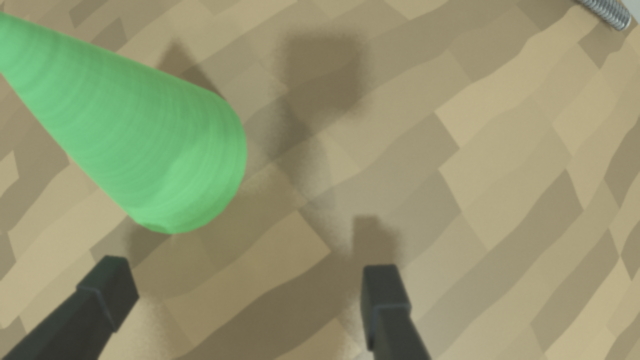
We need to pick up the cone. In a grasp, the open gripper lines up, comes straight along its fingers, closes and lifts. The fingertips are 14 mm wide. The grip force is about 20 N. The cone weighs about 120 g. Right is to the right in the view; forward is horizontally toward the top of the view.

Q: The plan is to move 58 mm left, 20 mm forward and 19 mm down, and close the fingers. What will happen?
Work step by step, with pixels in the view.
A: Open fingertips: (57, 215) and (196, 222)
Their height above the table: 15 mm
Way in: clear.
The fingers overlap it by 7 mm from their tips.
They only catch its edge, so the first finger pushes it aside.
Answer: A finger catches its edge, and pushes it aside.

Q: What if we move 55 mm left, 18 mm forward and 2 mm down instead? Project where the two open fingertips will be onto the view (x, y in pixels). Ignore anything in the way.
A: (35, 215) and (185, 224)

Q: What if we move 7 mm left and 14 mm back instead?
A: (119, 317) and (337, 334)

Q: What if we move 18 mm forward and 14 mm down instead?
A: (154, 226) and (355, 229)

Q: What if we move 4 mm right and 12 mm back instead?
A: (146, 314) and (375, 324)

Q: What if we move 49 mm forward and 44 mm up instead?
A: (64, 76) and (385, 51)

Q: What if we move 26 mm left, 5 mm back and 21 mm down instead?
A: (109, 279) and (281, 293)

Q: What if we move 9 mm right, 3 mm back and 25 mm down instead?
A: (187, 281) and (376, 285)
